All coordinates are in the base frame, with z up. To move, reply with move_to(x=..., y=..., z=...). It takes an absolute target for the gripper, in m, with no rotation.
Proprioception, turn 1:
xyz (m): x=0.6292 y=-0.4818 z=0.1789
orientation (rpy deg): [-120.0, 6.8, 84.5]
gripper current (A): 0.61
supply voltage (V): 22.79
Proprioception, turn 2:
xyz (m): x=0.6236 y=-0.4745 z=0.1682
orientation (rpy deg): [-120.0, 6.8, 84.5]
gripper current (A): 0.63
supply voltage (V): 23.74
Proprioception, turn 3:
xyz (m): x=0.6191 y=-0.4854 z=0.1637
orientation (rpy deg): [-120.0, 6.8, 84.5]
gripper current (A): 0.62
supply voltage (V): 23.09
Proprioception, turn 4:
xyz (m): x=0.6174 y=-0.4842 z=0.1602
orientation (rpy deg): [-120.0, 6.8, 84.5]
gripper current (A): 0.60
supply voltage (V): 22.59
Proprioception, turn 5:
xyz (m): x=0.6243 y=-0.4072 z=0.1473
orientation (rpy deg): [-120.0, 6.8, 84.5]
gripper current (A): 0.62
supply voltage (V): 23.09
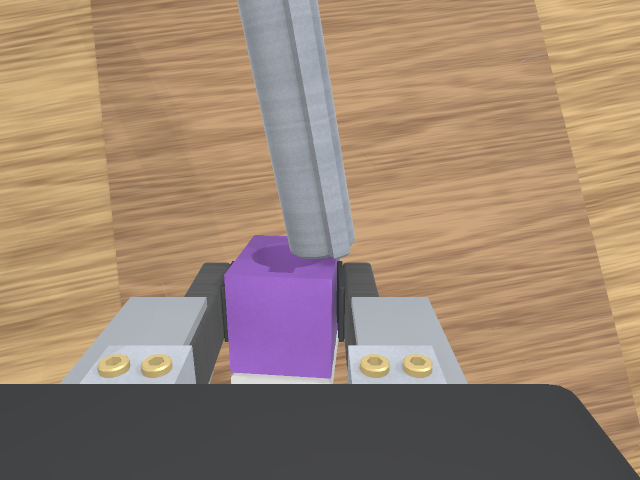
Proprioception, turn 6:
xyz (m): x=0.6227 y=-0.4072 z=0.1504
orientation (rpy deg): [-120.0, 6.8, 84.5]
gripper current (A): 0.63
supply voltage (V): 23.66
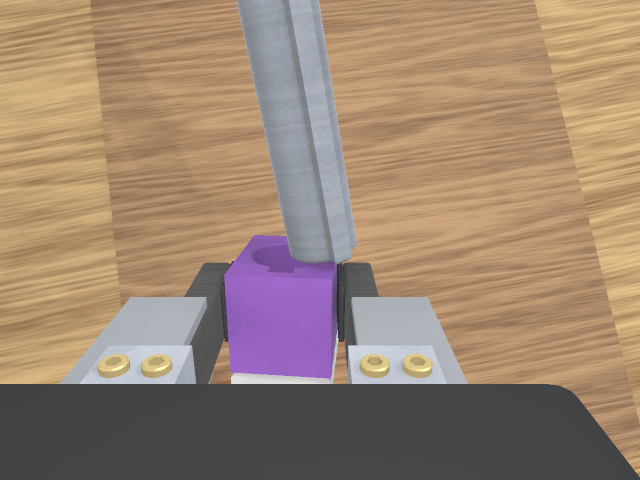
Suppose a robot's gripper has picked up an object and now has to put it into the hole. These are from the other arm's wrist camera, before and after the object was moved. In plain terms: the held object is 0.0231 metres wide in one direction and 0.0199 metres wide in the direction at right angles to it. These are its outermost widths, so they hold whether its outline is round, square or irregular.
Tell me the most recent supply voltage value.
23.66 V
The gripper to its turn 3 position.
move_to(x=0.6191, y=-0.4854, z=0.1637)
